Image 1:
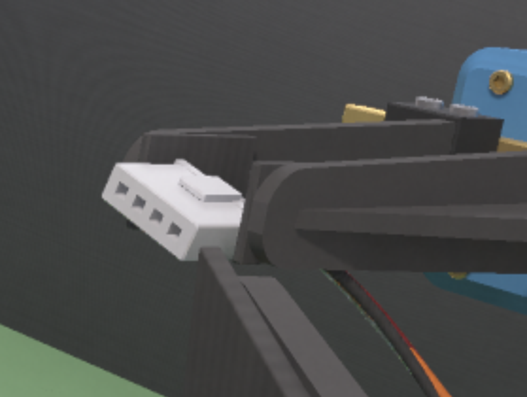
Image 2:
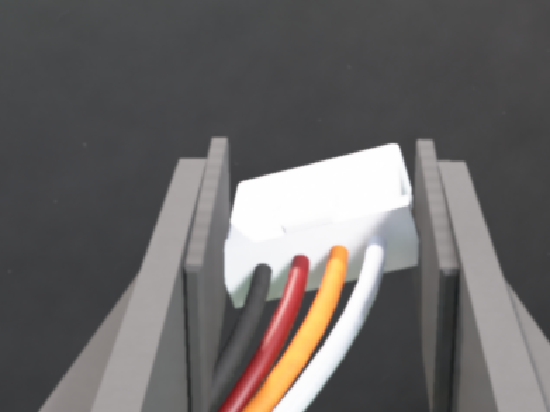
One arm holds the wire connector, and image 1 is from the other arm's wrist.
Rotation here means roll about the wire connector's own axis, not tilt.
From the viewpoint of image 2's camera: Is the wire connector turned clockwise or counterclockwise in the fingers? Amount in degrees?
counterclockwise, 17°

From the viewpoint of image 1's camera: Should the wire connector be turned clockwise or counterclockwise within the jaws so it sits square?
counterclockwise

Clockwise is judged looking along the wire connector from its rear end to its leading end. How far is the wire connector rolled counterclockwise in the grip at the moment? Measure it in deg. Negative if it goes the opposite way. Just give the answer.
+17
